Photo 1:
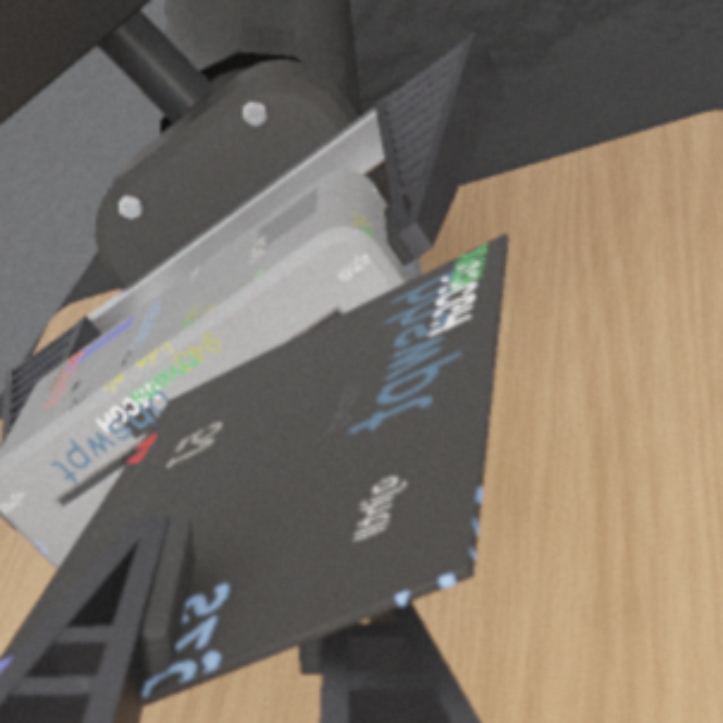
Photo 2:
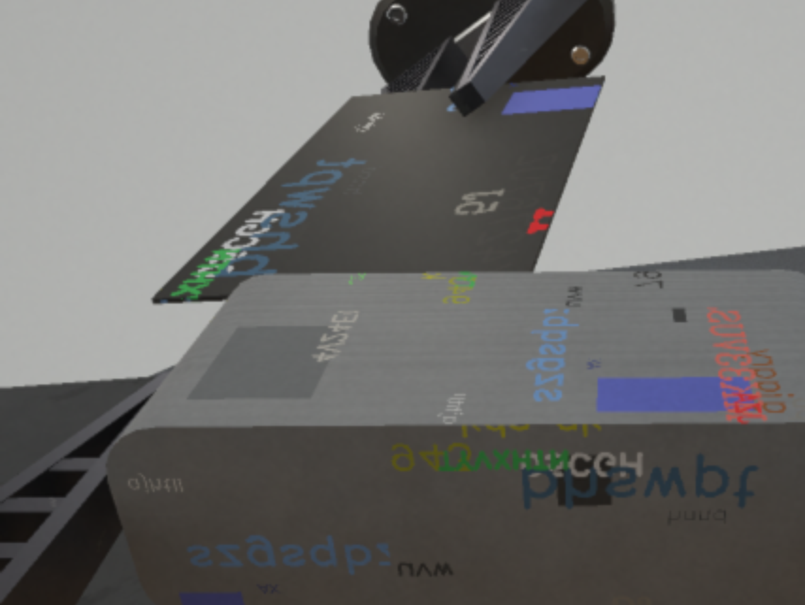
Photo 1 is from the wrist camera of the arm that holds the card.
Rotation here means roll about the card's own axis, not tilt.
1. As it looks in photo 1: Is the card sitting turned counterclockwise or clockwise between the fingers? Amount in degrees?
28° counterclockwise
